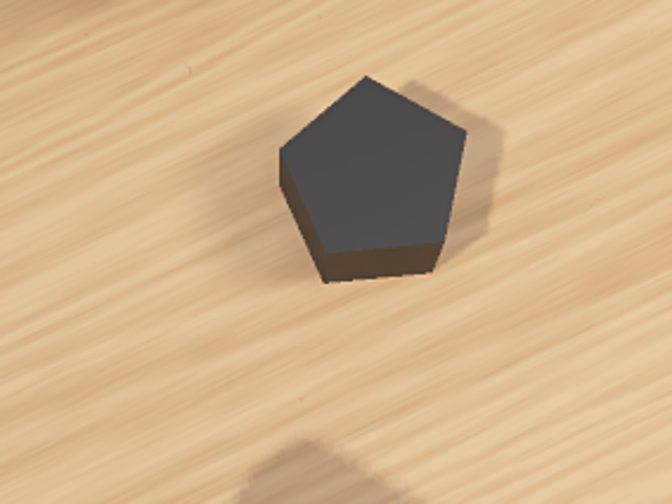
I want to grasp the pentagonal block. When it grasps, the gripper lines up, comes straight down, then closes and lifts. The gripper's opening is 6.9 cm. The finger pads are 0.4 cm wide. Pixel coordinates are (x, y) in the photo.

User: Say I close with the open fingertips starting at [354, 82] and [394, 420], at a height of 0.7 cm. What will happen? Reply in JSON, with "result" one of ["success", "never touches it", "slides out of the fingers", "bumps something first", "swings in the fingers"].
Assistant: {"result": "success"}
